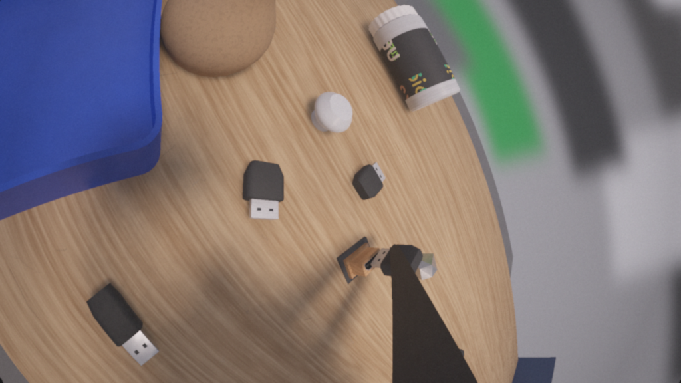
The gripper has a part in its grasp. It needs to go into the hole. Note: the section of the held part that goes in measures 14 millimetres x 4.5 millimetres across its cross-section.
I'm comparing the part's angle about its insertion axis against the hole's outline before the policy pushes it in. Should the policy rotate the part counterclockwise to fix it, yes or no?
No.

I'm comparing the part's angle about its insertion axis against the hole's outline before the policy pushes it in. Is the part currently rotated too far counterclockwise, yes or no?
Yes.

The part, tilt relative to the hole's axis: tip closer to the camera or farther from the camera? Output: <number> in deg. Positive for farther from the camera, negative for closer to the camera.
0

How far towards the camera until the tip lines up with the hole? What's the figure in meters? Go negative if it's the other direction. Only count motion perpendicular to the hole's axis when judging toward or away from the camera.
+0.0026

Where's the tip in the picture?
(377, 258)

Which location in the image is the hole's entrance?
(372, 261)

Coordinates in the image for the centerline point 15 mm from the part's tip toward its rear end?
(397, 260)

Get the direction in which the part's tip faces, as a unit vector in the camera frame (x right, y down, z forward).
[-0.69, 0.10, 0.71]

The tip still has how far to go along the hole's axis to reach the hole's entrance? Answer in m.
0.0012 m

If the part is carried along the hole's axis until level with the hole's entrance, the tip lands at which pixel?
(375, 258)
